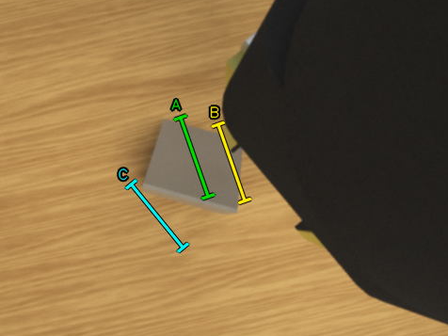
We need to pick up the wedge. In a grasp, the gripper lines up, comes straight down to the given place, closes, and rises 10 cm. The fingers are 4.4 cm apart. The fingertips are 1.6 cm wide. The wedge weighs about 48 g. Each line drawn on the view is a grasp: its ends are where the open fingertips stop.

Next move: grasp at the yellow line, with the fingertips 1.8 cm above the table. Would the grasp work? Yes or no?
No
